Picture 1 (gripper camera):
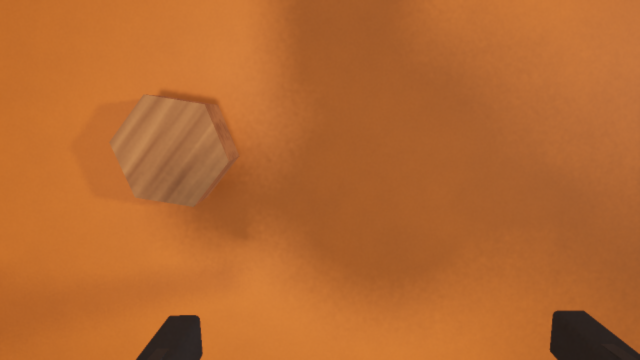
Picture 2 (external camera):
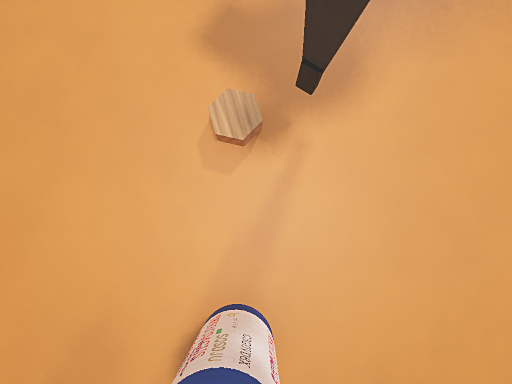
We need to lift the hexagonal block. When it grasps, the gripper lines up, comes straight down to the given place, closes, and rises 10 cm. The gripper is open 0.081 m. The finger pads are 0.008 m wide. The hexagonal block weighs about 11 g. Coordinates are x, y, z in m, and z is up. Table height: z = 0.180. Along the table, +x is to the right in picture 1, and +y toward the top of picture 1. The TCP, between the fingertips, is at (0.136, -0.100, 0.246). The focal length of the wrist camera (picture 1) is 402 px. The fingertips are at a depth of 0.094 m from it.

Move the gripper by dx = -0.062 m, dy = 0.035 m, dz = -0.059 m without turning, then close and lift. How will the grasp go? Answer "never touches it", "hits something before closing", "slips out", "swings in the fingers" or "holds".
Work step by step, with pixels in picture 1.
Open fingertips: (78, 157) and (298, 152)
Their height above the table: 0.007 m
Way in: clear.
The fingers overlap it by 0.010 m from their tips.
Width at the pads: 0.039 m
Once gripped, the pads press on it about 10° from head-on.
Weight: about 11 g
Center of mass: (178, 149), 0.003 m horizontally from the middle of where it's gripped
The pads can hold that.
Answer: holds

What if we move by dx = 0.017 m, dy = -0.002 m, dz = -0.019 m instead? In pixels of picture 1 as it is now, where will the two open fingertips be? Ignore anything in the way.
(281, 306) and (572, 302)
